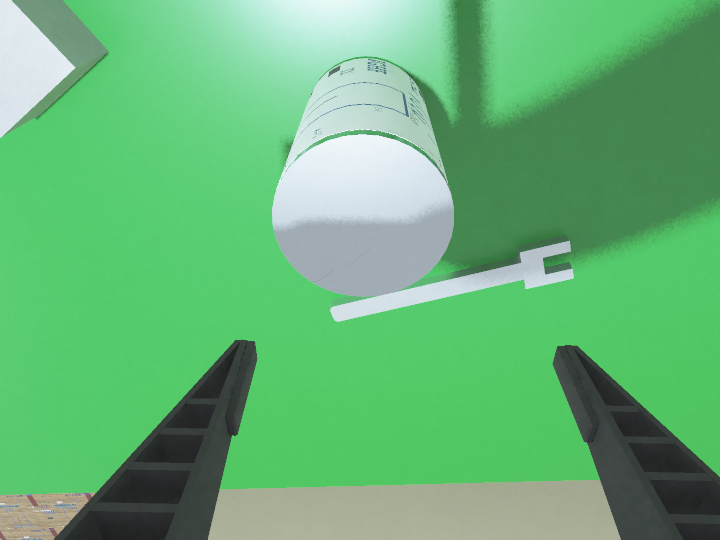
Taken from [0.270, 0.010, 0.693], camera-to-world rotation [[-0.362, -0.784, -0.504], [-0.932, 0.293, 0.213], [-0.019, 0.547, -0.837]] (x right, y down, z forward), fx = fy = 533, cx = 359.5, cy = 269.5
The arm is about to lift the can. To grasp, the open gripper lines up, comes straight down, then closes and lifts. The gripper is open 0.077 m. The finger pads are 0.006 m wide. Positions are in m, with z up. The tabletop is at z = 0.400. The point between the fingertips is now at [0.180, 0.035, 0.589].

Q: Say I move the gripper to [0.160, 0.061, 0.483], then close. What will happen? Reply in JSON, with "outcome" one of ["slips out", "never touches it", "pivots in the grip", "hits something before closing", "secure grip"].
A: {"outcome": "slips out"}

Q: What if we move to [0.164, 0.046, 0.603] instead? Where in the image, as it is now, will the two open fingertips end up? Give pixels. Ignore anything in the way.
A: [235, 441] and [536, 446]

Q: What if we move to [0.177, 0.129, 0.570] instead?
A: [16, 391] and [249, 395]
